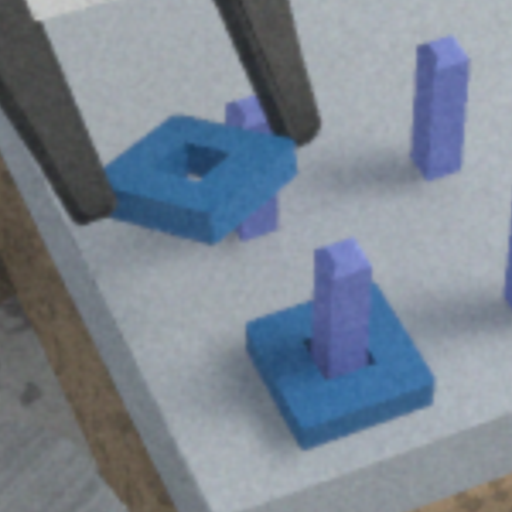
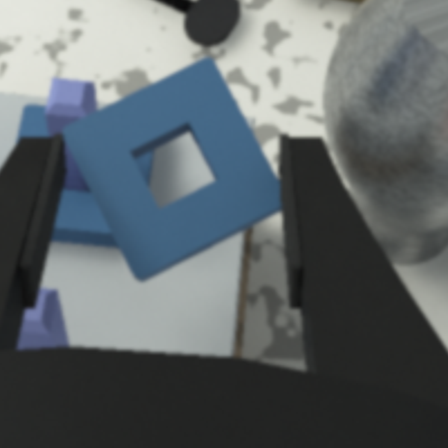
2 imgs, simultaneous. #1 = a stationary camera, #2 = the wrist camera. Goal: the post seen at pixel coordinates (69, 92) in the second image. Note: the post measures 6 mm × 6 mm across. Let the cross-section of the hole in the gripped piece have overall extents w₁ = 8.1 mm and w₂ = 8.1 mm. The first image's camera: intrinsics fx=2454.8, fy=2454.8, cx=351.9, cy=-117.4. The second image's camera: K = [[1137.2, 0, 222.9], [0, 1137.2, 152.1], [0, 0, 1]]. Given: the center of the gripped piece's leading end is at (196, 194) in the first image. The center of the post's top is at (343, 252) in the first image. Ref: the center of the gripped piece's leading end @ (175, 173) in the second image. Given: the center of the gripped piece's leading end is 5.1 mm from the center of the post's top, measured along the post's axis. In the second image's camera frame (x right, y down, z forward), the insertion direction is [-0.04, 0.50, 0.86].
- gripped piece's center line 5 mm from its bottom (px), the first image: (192, 162)
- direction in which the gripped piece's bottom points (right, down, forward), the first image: [0.09, 0.92, 0.39]
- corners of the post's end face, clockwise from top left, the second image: (58, 80), (84, 83), (80, 105), (54, 102)
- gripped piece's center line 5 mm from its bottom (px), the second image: (174, 165)
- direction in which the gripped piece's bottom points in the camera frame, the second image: [0.00, 0.22, 0.98]
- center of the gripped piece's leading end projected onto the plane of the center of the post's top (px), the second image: (175, 192)
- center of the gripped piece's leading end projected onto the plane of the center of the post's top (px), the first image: (196, 219)
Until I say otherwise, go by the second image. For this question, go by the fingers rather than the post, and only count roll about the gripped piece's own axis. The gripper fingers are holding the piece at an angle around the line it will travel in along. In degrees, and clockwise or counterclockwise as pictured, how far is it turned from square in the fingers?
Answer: 27.4 degrees, counterclockwise
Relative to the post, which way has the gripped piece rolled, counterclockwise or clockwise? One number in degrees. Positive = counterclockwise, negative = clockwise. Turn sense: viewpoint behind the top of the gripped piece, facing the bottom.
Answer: 33.0
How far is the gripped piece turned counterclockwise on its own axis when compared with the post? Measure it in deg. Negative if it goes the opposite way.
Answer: 33.0
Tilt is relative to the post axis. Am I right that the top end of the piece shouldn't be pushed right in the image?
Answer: No
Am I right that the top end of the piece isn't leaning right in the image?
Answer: Yes
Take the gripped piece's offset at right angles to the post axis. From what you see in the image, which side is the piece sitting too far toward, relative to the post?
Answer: The right
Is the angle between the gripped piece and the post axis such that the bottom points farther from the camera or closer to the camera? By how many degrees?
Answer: 17.2 degrees farther
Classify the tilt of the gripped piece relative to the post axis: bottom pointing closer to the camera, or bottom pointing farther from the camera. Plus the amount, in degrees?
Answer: 17.2 degrees farther
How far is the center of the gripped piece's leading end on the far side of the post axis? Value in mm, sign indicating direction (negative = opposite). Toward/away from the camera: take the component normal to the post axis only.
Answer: -17
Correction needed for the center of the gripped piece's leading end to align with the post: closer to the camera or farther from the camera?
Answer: farther
